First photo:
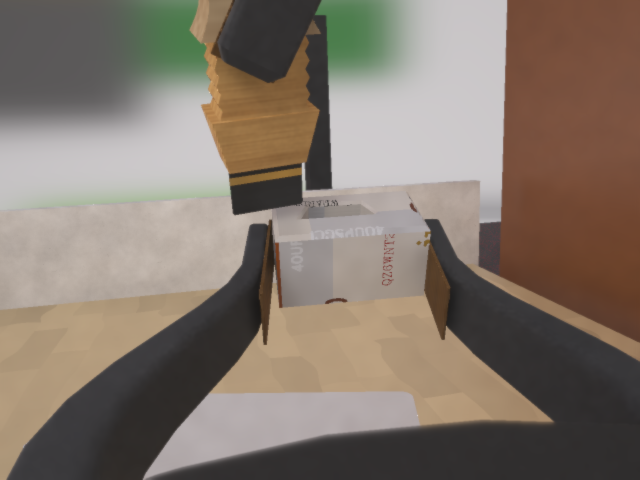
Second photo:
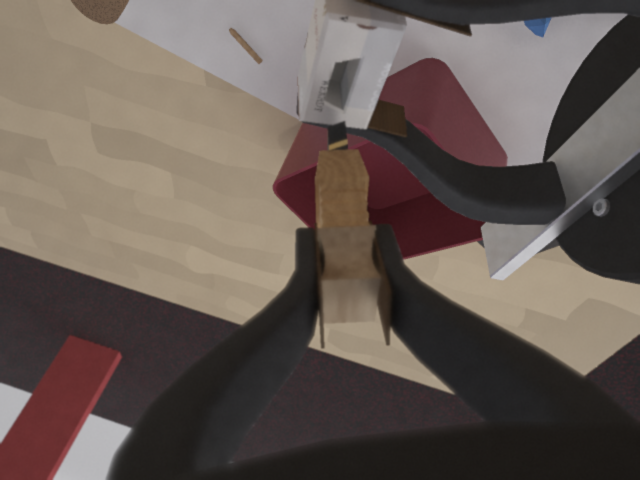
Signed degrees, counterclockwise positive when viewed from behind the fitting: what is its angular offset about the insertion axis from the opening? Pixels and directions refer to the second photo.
+12.8

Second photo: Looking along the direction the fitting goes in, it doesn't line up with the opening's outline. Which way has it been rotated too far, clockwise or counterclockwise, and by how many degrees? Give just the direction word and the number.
counterclockwise 12.8

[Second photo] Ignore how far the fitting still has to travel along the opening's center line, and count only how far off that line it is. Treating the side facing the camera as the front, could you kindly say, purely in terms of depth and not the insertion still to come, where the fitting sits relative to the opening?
Behind it

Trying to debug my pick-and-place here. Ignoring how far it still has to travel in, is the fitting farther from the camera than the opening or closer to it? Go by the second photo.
Farther

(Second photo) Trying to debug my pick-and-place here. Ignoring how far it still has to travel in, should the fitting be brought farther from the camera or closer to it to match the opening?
Closer

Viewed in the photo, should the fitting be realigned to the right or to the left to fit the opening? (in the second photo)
Right
